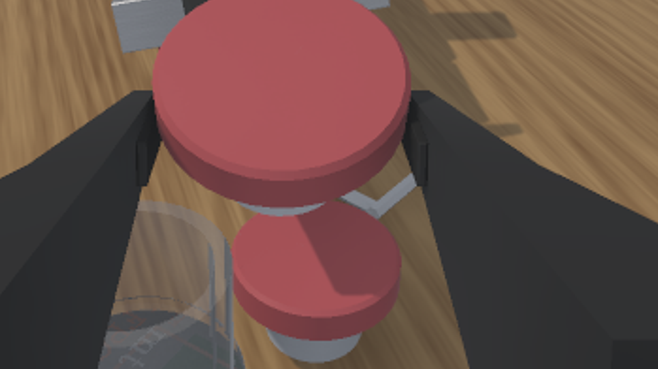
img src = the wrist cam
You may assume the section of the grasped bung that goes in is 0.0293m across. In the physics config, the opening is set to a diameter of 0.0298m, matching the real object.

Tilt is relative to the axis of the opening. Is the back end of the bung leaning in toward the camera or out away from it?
toward
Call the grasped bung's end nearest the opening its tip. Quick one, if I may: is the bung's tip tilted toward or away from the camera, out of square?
Away
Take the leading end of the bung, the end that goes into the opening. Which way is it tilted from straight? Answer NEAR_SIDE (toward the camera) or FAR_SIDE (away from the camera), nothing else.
FAR_SIDE
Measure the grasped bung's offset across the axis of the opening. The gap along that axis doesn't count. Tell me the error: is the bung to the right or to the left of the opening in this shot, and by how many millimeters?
To the right, 27 millimeters
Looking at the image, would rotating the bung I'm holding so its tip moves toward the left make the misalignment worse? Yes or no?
No
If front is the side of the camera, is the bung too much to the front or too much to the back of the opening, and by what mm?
Too much to the back, 4 mm.
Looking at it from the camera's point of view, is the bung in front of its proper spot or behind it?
behind
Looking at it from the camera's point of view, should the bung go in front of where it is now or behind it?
front
